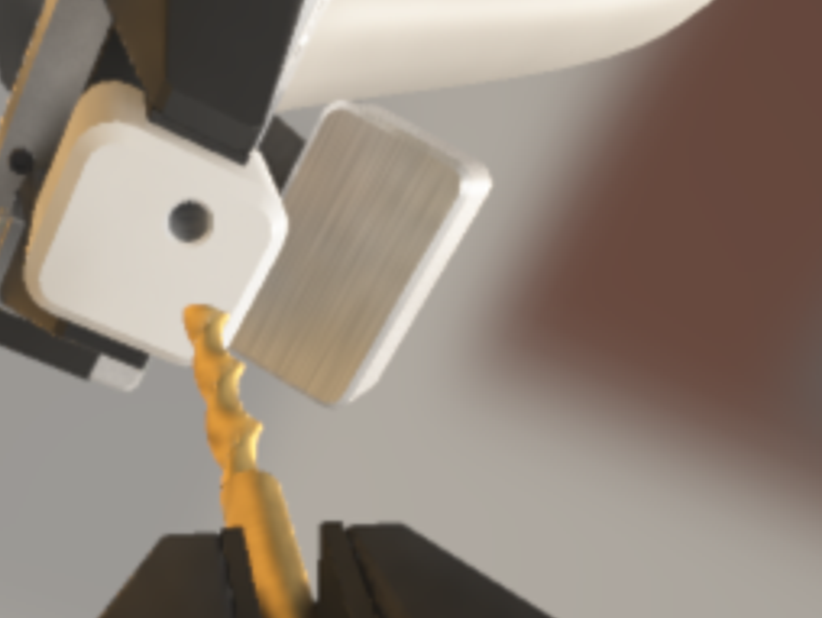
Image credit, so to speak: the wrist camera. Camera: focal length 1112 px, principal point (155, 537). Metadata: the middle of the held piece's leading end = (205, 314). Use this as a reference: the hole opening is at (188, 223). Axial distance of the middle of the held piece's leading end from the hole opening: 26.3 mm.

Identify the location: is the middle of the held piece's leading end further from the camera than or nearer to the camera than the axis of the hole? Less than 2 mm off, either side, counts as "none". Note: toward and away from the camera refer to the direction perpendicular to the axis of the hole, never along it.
none

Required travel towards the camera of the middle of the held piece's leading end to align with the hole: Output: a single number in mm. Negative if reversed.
1.5

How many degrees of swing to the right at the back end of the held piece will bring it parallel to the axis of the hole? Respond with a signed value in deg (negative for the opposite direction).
-1

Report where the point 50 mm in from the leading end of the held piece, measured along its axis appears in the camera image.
(272, 583)

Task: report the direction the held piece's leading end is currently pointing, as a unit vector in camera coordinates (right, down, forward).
[-0.06, -0.55, 0.83]

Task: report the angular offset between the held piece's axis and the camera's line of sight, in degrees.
23 degrees

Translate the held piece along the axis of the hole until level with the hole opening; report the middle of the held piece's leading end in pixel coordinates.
(190, 235)

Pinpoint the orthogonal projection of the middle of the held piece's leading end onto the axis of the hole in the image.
(203, 301)
